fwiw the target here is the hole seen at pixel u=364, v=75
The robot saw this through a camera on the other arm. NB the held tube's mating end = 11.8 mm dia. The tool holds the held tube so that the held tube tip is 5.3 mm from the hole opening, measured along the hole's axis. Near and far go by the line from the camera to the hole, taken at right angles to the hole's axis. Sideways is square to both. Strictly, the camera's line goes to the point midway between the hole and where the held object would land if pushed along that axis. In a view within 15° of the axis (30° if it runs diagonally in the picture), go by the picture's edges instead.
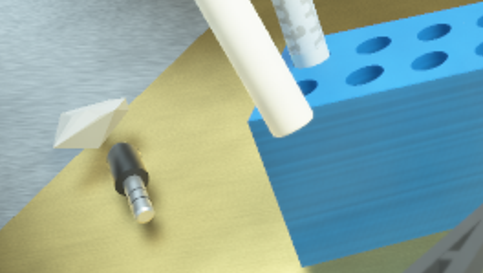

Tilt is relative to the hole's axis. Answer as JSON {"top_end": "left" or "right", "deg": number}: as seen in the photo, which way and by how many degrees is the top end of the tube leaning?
{"top_end": "left", "deg": 10}

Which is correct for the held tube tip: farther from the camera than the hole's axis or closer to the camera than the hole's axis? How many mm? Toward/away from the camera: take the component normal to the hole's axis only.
closer, 27.0 mm

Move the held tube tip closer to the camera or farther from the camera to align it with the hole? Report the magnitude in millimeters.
farther, 27.0 mm

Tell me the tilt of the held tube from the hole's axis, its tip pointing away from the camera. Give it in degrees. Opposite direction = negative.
-16

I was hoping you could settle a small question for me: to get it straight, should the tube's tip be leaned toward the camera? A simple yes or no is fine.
No
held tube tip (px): [294, 126]
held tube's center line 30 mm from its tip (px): [244, 38]
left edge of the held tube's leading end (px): [276, 136]
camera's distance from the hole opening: 30.8 cm
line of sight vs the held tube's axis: 78°
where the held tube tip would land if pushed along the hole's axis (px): [300, 141]
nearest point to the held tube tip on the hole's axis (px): [360, 61]
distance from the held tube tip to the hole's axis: 35.6 mm
